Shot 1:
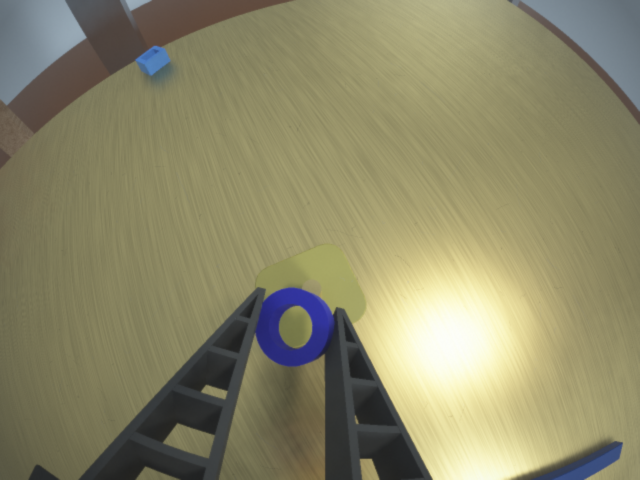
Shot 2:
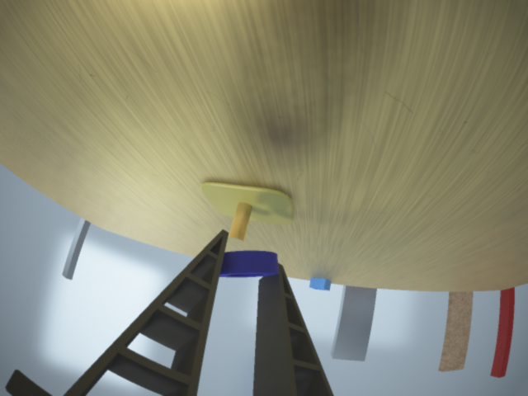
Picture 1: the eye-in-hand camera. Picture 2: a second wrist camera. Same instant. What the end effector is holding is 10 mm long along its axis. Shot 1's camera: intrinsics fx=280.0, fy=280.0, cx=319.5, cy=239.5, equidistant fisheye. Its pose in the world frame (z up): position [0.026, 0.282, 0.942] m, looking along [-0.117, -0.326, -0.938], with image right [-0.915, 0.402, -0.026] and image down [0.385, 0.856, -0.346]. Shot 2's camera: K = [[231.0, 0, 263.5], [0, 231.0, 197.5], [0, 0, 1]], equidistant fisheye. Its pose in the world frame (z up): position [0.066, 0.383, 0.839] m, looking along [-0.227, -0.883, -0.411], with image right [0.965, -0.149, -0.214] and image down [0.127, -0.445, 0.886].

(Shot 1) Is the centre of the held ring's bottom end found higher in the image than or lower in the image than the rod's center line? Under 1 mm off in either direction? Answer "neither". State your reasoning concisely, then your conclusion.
Leading end at x=298, y=327, rod at x=311, y=288
Gap along the axis ≈ 10.8 mm
Pushed straight on, it lands at x=301, y=328
Its miss has a component of 39.5 px toward the bottom of the picture
Scale that way ≈ 2.08 px/mm
Offset = 39.5 / 2.08 = 19.0 mm
Final answer: Lower
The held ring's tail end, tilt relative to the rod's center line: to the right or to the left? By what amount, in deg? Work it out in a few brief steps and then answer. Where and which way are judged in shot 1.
Leading end at x=298, y=327
10 mm back along its center line: x=289, y=327
If it were straight, that would be at x=296, y=326
The difference has a component of 6.6 px to the left
At about 2.5 px/mm, that's 6.6 / 2.5 = 2.6 mm
Its tail end leans asin(2.6 / 10) = 15° that way, so its leading end points to the right
Final answer: 15° left
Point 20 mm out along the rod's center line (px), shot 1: x=309, y=280
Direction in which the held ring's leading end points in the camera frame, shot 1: [0.29, 0.30, 0.91]
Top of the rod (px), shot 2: x=235, y=240
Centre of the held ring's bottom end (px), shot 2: x=245, y=256
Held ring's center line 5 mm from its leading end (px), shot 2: x=245, y=265
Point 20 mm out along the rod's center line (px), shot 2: x=227, y=272
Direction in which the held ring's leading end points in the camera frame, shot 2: [-0.05, -0.92, 0.39]
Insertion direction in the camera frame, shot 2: [0.21, -0.89, 0.41]
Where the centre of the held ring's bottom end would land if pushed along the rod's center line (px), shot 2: x=250, y=235
